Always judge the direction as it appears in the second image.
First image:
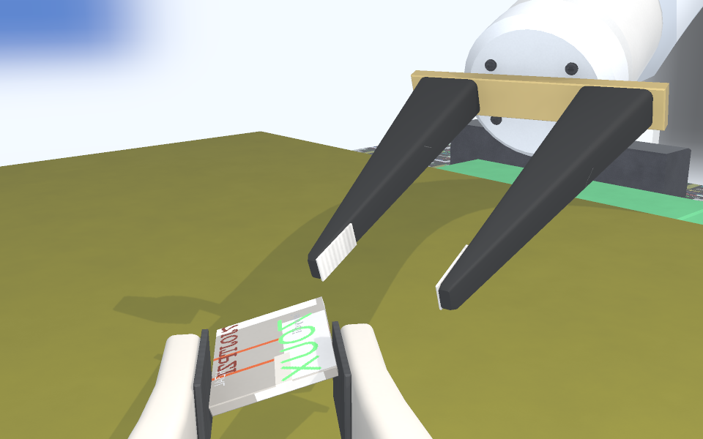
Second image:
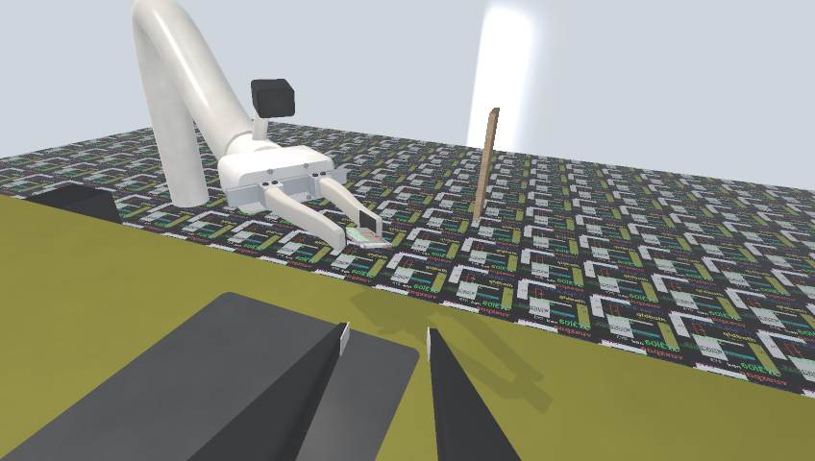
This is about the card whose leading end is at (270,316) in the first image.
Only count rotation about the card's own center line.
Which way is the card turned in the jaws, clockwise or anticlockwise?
clockwise
